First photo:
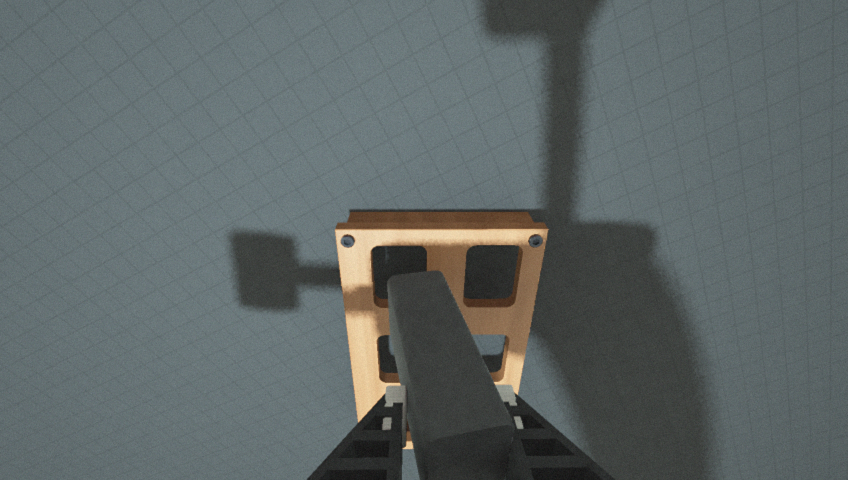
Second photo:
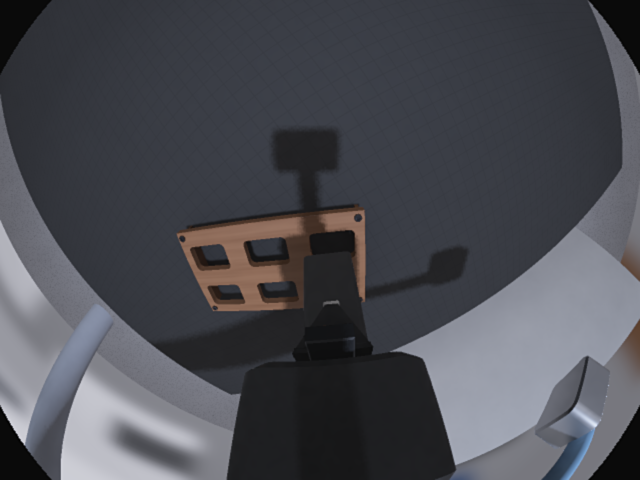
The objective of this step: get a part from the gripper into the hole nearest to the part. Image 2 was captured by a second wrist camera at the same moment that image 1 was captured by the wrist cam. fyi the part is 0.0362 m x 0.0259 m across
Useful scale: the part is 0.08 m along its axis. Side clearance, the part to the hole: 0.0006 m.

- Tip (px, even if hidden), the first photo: (415, 304)
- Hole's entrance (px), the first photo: (399, 278)
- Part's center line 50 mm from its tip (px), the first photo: (442, 389)
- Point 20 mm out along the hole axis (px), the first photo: (397, 303)
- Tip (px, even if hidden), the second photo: (328, 264)
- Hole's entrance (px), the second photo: (332, 246)
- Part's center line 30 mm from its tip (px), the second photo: (331, 295)
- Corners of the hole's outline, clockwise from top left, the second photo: (307, 234), (354, 229), (355, 257), (312, 261)
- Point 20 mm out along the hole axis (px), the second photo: (334, 260)
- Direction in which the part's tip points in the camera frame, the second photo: [-0.05, -0.65, 0.76]
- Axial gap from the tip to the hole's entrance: 13.7 mm
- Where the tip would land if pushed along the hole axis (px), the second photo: (327, 255)
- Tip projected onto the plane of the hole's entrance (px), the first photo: (415, 286)

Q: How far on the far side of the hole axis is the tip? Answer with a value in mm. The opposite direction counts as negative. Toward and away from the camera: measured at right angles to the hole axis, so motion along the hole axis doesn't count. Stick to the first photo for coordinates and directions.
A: 4.9

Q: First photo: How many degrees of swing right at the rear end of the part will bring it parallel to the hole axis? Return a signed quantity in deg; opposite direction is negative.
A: -11.4

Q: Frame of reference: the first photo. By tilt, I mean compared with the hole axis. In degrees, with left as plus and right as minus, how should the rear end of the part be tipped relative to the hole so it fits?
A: +11.4°

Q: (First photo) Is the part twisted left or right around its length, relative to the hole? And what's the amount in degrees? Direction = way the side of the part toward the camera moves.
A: 0.0 degrees

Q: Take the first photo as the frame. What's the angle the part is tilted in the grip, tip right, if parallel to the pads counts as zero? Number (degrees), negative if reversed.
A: -11.4

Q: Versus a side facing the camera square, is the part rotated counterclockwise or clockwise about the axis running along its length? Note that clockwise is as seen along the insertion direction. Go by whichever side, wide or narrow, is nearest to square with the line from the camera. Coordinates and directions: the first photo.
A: Clockwise

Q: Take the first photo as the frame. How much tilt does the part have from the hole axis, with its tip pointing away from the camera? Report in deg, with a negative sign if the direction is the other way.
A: 1.4
